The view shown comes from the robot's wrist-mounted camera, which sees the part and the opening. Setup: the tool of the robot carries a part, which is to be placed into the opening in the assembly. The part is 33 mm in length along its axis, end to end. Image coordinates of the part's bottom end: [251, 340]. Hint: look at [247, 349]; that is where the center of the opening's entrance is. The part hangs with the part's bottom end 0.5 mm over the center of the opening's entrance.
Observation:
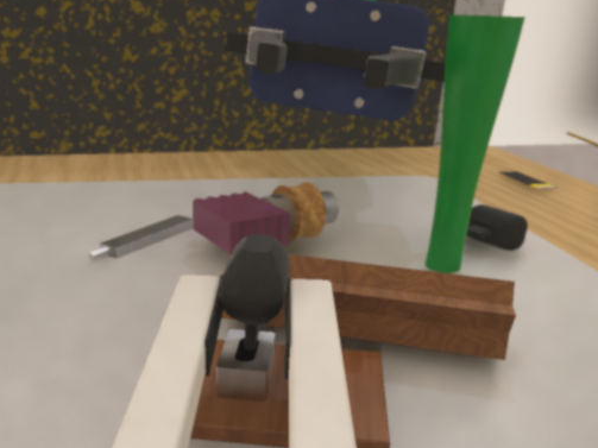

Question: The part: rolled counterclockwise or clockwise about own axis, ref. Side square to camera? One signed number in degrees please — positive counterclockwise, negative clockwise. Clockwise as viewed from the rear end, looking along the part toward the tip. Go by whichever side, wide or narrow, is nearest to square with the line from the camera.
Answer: -5

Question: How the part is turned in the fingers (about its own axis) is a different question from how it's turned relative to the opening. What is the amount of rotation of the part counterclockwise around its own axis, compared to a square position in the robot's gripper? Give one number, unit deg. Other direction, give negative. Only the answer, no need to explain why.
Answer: -4

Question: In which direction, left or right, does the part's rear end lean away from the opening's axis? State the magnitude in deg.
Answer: 3 degrees right

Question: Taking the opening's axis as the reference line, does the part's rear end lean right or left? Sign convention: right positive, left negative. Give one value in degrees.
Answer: 3

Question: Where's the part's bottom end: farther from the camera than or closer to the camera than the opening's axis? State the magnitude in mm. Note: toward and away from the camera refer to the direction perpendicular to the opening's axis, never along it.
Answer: 4.5 mm farther

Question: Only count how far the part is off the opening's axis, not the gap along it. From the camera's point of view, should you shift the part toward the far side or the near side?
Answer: The near side

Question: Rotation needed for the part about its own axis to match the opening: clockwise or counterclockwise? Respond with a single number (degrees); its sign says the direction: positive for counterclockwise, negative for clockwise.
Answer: 0
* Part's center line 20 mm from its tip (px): [255, 283]
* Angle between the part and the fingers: 90 degrees
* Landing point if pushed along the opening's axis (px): [251, 342]
